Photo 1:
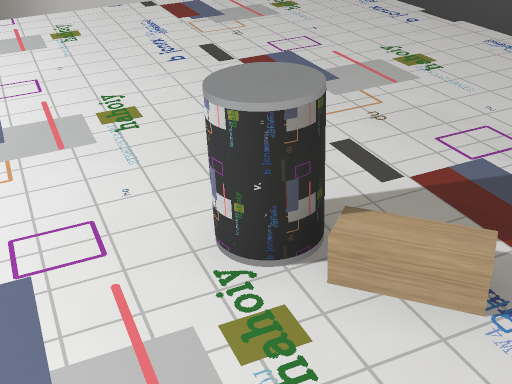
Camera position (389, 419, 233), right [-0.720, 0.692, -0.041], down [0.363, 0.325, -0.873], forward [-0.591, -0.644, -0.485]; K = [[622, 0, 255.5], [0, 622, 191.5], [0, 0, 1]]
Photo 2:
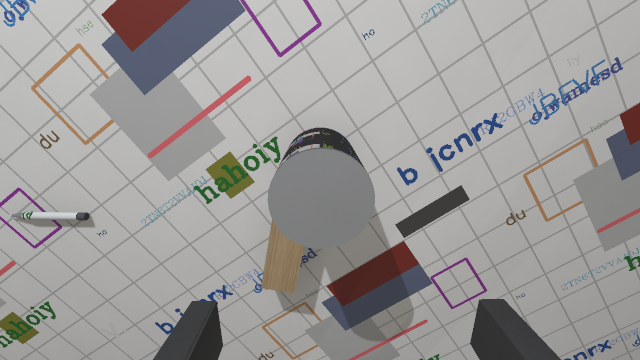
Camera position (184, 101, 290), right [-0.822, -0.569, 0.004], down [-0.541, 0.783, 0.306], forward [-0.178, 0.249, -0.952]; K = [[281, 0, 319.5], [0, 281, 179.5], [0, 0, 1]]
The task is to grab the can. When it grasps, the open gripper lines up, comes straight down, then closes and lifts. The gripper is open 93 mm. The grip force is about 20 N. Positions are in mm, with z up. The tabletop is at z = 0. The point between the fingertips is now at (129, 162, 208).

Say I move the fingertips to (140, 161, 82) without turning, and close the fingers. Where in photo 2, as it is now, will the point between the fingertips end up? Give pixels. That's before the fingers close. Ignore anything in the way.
(322, 189)

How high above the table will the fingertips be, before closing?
82 mm

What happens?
It's held firmly, and lifts cleanly.

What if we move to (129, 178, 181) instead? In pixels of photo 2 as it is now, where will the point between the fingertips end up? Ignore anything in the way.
(322, 299)

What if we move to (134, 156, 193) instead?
(345, 279)
